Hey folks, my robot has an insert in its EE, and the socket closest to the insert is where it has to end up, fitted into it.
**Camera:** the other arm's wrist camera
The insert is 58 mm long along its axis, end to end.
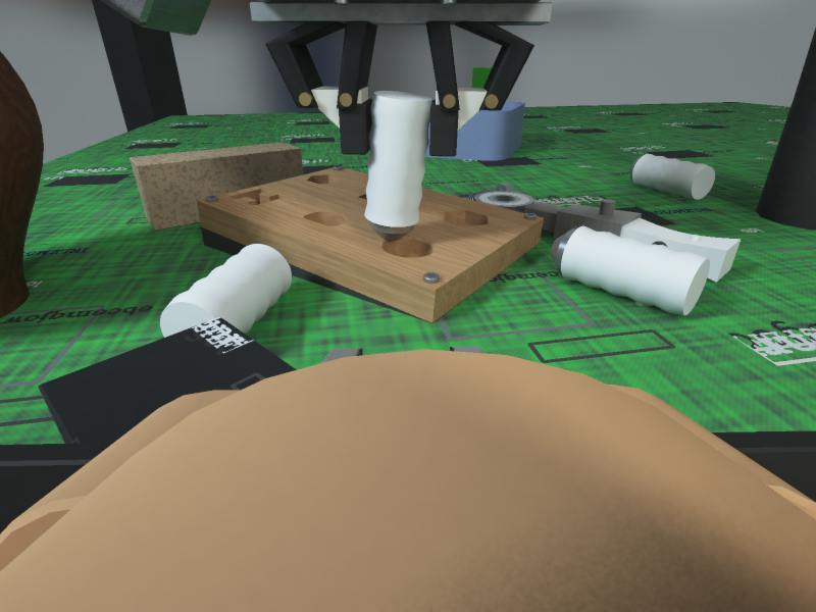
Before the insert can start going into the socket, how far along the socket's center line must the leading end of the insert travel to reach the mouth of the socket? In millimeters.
1 mm

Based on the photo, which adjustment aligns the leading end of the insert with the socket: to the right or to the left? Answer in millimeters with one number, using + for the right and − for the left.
+8

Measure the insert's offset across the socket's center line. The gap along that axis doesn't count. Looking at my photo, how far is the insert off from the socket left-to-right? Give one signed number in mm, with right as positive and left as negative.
-8 mm

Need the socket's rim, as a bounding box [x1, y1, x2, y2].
[384, 237, 433, 256]

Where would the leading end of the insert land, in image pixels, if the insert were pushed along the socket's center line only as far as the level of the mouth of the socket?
[390, 238]

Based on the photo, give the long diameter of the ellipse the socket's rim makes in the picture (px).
49

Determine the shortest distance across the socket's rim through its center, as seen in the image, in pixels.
19

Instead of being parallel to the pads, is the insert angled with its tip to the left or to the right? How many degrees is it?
6 degrees left

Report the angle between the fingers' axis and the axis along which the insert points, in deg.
6

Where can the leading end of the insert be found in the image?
[390, 236]

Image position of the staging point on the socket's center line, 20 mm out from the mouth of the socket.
[411, 201]

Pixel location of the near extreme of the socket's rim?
[408, 256]

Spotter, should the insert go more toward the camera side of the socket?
Yes

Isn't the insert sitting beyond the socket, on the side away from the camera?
Yes

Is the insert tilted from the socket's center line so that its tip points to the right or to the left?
left

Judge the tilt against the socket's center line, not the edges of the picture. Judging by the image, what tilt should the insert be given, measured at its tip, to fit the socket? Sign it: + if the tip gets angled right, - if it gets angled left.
3°

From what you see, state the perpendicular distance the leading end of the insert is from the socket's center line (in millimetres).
11
